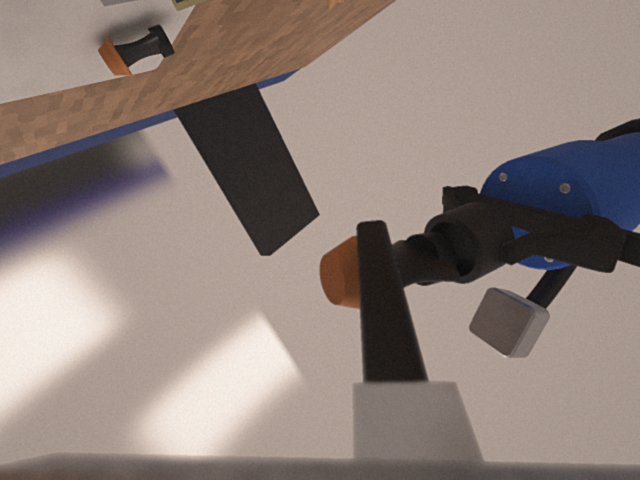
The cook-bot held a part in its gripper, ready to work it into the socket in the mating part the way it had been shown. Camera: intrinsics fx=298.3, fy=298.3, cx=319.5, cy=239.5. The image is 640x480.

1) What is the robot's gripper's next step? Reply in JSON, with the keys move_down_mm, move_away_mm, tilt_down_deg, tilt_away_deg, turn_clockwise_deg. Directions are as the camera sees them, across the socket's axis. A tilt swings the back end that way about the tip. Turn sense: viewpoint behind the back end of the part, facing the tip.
{"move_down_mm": -0.3, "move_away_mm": -2.8, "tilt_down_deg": 9, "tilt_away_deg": 7, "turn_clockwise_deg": 0}
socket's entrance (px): (449, 249)
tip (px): (436, 256)
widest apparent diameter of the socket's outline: 59 px
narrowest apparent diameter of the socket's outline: 41 px
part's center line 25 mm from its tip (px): (399, 264)
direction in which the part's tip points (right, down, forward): [0.89, -0.13, 0.44]
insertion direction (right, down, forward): [0.88, -0.31, 0.36]
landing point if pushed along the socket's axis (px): (446, 251)
